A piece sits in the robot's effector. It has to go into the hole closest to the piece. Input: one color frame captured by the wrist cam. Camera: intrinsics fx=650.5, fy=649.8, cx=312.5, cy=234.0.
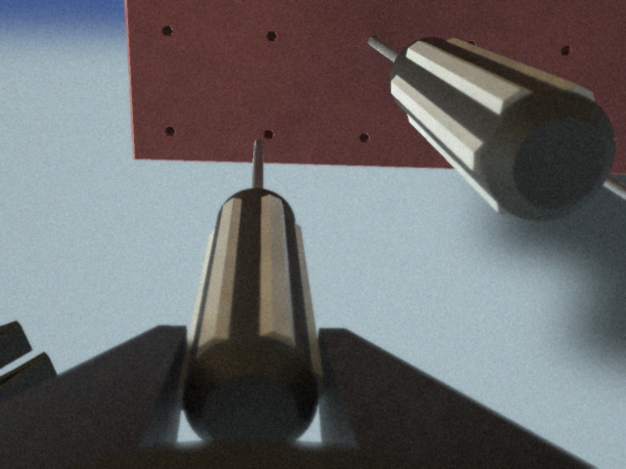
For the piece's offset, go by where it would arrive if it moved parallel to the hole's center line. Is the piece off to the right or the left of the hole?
It's off to the left.
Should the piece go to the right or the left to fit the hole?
It should go to the right.
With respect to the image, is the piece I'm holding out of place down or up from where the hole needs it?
down
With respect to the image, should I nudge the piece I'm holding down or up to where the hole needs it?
up
